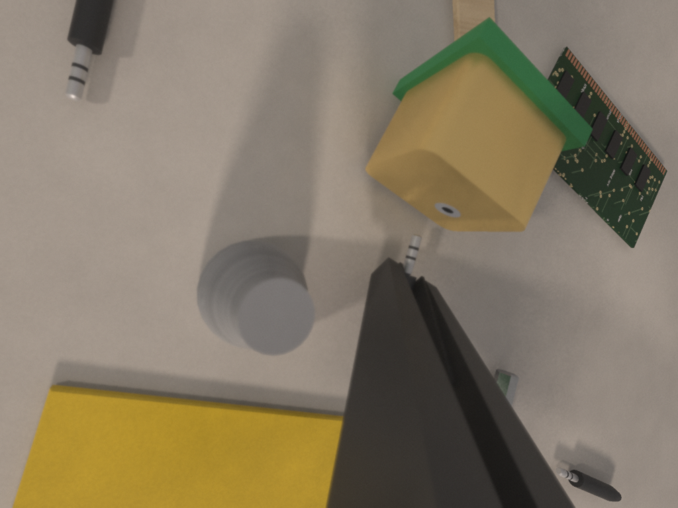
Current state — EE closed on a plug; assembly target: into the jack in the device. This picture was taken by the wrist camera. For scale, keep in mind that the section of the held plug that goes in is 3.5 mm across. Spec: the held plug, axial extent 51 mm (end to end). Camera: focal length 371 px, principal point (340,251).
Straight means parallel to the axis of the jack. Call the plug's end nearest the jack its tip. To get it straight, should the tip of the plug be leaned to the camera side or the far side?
Lean it 9° to the far side.
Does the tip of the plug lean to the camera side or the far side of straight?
It leans to the camera side, by 9°.
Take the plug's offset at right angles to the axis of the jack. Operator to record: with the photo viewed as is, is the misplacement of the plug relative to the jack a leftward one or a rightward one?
Leftward
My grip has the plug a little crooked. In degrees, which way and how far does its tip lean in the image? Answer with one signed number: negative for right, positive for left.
10°
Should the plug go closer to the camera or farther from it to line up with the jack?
Closer
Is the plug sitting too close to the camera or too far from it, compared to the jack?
Too far
